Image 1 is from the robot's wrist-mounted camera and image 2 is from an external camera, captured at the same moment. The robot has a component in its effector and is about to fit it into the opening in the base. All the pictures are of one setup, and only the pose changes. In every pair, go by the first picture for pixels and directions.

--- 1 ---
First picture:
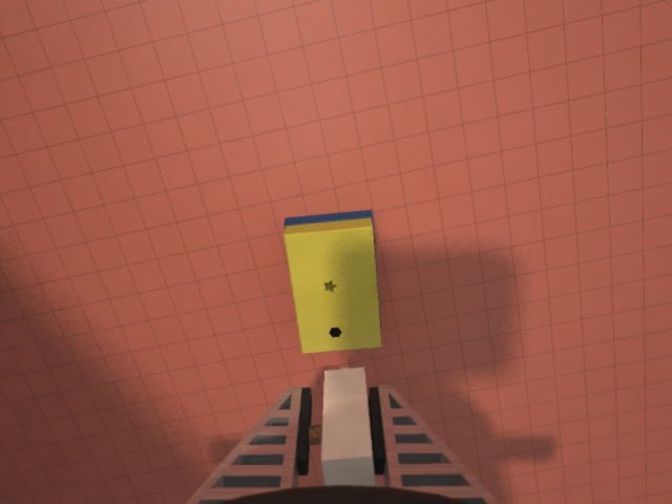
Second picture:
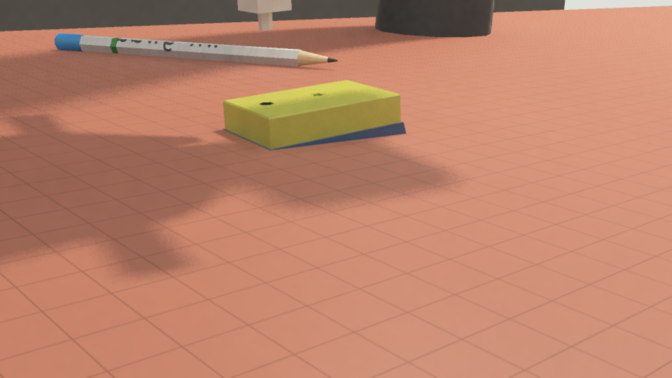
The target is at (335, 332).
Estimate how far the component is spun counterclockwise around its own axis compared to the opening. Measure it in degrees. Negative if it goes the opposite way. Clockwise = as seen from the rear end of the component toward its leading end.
1

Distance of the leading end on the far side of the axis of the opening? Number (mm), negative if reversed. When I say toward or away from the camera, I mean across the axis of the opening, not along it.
0

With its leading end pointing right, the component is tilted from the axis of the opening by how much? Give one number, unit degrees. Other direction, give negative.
0

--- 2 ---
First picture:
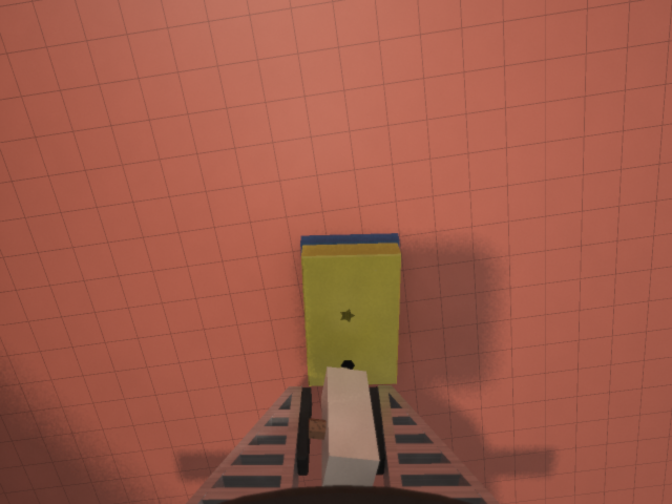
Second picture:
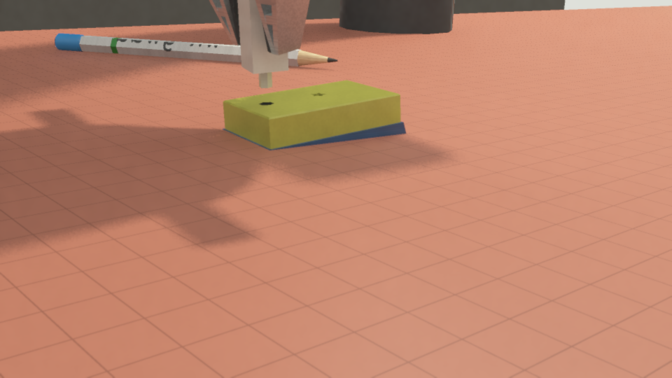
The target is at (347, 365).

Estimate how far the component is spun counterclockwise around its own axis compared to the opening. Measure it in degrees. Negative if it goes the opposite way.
-11

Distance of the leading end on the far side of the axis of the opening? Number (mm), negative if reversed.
-1

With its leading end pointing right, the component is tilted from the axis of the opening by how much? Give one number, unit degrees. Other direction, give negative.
-1

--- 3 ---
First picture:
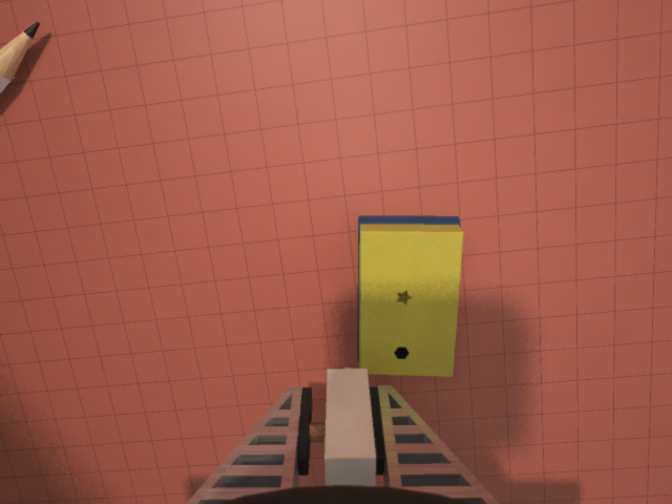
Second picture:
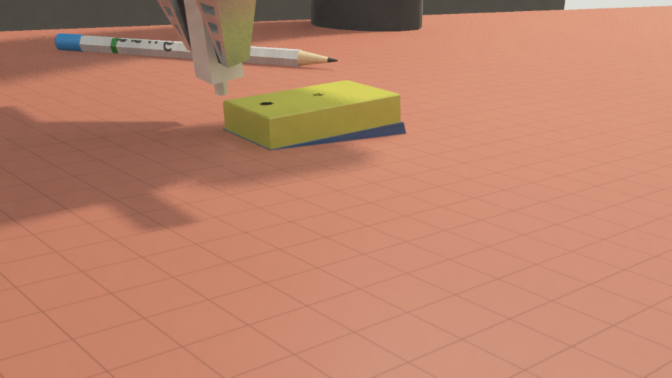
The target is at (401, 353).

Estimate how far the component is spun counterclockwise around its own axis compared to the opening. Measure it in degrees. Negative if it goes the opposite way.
0

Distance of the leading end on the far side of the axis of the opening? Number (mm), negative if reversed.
5

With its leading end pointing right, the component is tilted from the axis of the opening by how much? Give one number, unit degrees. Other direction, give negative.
-3
